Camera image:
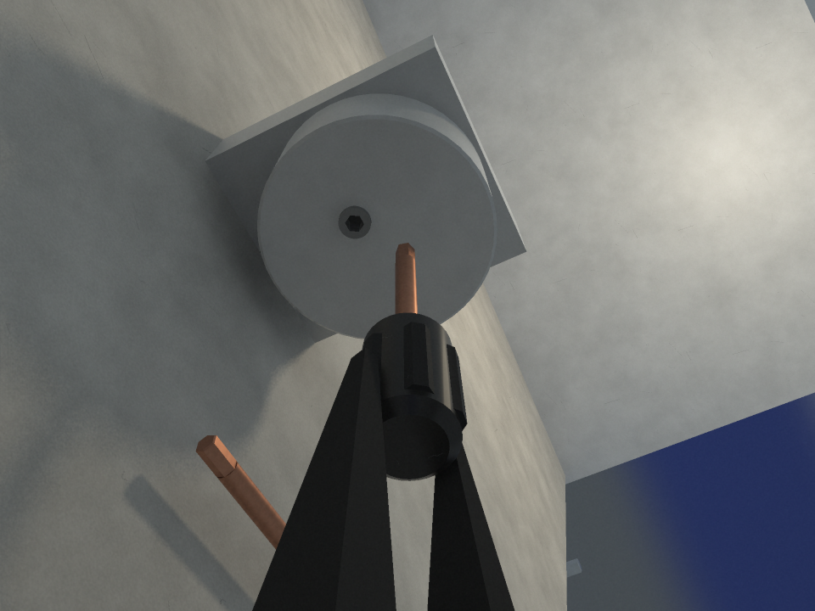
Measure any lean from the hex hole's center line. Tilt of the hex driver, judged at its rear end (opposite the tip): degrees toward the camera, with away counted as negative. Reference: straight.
-2°
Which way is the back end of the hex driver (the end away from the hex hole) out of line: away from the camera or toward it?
Away from the camera
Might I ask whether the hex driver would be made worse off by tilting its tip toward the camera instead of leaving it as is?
Yes
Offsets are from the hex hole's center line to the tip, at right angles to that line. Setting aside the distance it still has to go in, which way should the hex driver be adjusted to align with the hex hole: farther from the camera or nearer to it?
Farther
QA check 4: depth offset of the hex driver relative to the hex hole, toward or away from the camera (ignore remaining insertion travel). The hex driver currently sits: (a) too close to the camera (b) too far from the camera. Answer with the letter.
a
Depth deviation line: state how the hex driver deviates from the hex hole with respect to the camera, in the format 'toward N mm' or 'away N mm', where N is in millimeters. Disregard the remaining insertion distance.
toward 2.4 mm
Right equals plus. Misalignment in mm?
18.2 mm
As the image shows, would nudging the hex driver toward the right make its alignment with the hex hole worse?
Yes
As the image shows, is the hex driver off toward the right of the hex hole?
Yes
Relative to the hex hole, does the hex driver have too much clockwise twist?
No.
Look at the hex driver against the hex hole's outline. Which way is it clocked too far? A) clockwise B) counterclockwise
B
